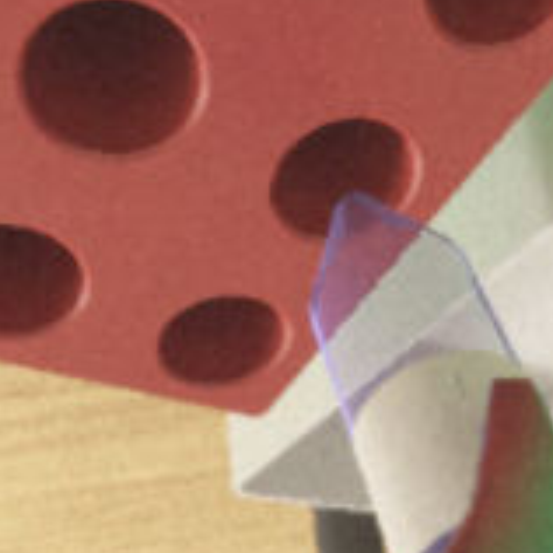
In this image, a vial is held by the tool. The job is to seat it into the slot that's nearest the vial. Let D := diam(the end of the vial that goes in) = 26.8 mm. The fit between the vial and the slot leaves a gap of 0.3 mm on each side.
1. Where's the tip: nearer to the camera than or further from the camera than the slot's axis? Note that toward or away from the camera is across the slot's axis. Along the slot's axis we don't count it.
nearer
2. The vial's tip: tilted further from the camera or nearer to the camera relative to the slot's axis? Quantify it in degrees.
further, 6°
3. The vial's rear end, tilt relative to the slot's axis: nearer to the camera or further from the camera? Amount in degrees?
nearer, 6°
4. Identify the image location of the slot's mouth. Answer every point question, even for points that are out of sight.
(346, 184)
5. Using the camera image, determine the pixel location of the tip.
(354, 209)
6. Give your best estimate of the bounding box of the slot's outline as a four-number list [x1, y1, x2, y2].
[275, 121, 416, 241]
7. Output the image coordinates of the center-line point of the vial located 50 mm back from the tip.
(441, 414)
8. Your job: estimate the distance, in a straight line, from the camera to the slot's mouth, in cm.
19.0 cm
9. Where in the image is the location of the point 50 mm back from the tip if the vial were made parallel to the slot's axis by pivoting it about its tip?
(441, 435)
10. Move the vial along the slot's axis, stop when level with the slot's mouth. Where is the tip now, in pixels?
(335, 160)
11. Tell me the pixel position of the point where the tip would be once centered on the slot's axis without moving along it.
(365, 233)
